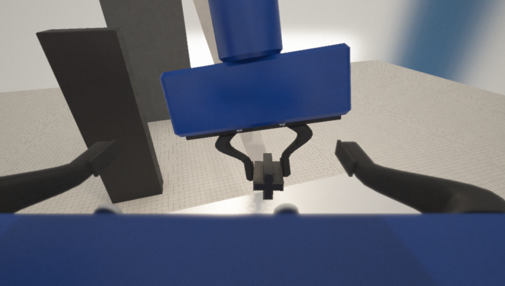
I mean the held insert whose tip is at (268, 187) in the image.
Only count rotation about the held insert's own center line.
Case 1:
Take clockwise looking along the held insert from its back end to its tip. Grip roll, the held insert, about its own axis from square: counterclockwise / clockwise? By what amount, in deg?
Counterclockwise, 8.6°
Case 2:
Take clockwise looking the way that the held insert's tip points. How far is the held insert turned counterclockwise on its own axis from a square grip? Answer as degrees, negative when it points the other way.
8.6
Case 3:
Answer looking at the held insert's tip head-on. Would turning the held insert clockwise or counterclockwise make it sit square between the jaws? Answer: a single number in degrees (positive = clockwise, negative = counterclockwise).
-8.6
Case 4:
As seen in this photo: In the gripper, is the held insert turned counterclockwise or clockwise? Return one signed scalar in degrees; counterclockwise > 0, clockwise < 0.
-8.6
